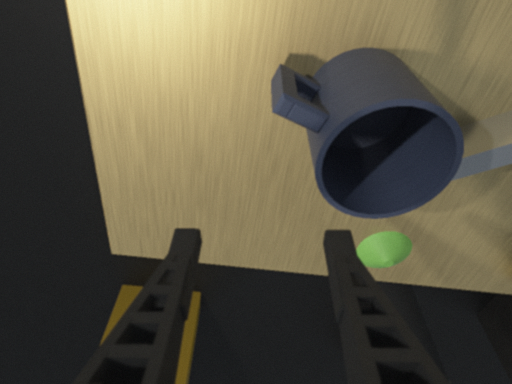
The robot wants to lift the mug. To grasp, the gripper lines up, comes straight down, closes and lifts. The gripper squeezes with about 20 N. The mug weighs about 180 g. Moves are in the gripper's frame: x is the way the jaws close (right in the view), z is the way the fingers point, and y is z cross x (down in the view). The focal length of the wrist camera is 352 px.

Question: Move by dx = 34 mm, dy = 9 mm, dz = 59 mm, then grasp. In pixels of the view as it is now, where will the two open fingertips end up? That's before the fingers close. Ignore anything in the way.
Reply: (283, 168) and (372, 168)

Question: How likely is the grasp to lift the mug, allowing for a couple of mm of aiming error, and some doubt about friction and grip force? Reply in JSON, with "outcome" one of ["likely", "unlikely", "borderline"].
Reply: {"outcome": "borderline"}

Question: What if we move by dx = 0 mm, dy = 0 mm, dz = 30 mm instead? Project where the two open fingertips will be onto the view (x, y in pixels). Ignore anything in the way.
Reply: (210, 187) and (314, 188)

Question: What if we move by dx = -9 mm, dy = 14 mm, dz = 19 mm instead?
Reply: (190, 227) and (294, 228)
